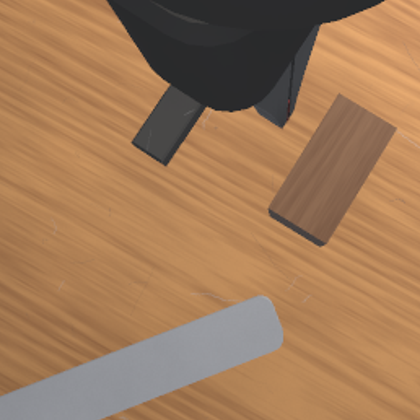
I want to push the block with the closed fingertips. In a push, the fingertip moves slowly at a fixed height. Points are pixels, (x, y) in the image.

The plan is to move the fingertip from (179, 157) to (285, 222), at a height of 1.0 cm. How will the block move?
It slides, and turns counterclockwise by about 20° (seen from above).

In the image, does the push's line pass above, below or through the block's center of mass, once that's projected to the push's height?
Below it

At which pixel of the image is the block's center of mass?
(328, 175)
